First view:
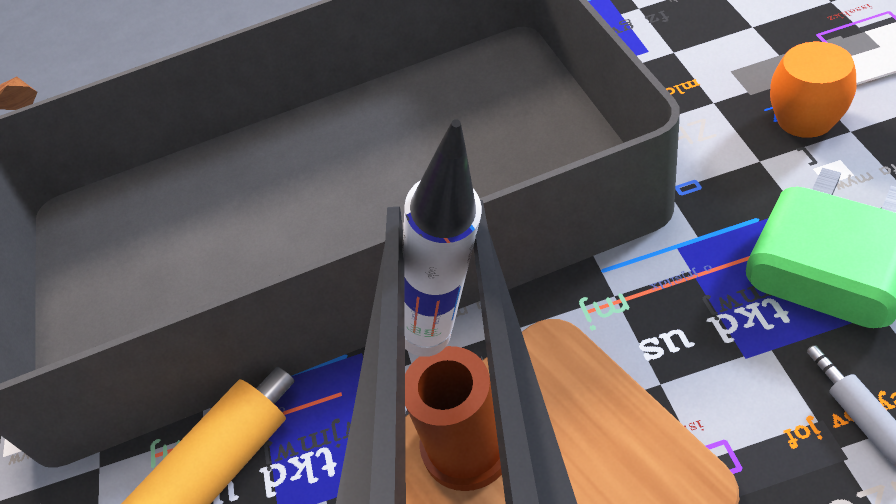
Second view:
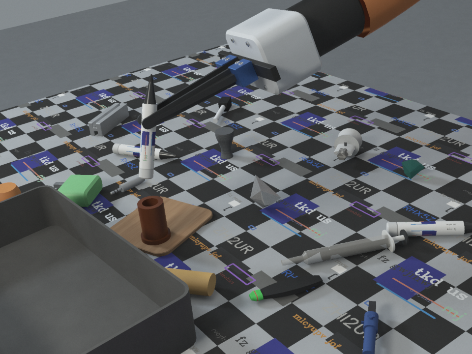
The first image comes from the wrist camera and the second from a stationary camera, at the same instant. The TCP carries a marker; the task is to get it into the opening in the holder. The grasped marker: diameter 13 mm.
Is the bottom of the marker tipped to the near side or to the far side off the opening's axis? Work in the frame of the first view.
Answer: far side
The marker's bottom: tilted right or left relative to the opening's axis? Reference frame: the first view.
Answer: left
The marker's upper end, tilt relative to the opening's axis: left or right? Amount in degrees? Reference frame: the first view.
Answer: 9° right
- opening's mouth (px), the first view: (445, 384)
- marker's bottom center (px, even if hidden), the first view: (424, 332)
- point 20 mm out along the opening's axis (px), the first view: (430, 344)
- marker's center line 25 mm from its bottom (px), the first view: (429, 295)
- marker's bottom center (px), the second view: (146, 177)
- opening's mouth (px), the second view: (150, 202)
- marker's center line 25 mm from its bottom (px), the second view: (147, 150)
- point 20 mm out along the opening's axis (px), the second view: (146, 183)
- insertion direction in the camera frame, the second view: [0.09, 0.88, 0.47]
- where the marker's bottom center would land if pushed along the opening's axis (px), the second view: (150, 202)
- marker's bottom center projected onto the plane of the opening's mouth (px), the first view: (443, 384)
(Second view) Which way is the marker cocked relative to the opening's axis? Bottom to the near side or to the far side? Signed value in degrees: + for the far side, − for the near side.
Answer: -17
